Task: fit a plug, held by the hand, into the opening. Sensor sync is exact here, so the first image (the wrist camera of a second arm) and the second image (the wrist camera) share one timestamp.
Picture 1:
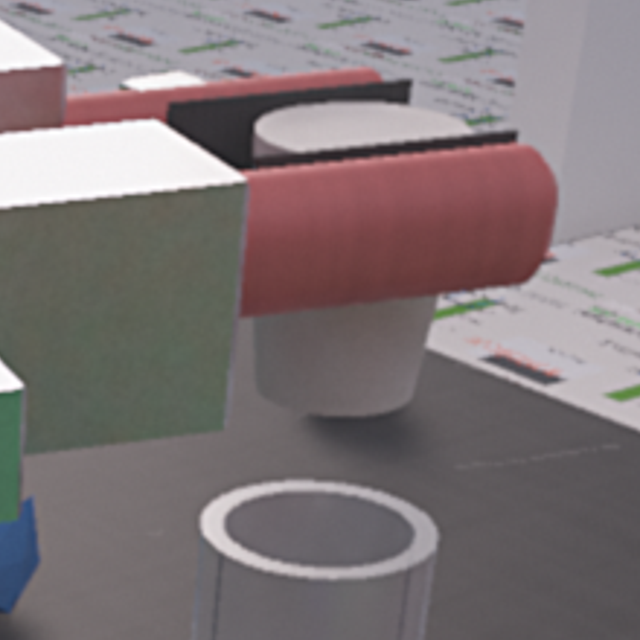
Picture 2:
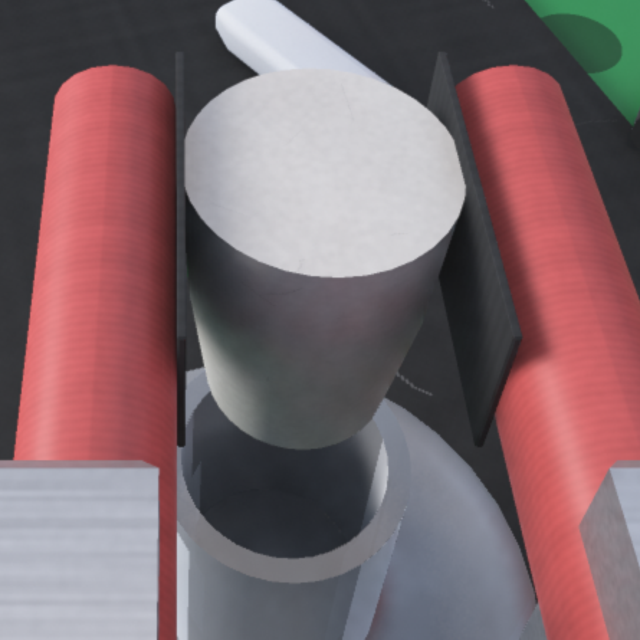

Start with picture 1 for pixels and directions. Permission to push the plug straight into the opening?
Yes. It's lined up and straight, so push it straight in.
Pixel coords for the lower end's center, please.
(333, 387)
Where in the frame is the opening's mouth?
(318, 527)
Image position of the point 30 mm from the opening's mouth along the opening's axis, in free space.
(348, 268)
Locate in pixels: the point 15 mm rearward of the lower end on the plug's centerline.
(348, 252)
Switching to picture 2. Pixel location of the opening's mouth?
(284, 456)
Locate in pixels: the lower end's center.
(295, 367)
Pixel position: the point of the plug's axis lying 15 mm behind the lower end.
(308, 267)
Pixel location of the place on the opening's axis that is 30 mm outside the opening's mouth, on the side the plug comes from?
(307, 278)
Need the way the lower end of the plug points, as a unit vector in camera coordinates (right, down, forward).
[0.00, 0.73, 0.68]
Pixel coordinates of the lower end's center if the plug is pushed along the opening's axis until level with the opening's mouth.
(283, 457)
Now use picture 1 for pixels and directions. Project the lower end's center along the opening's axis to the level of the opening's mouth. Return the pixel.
(317, 527)
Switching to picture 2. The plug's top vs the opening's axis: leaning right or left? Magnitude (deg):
0 deg
